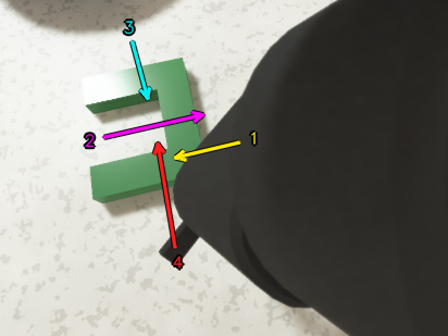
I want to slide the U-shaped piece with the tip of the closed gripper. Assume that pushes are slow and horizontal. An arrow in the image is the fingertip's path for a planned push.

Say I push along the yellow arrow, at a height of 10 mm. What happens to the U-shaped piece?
It slides, and turns clockwise by about 20° (seen from above).
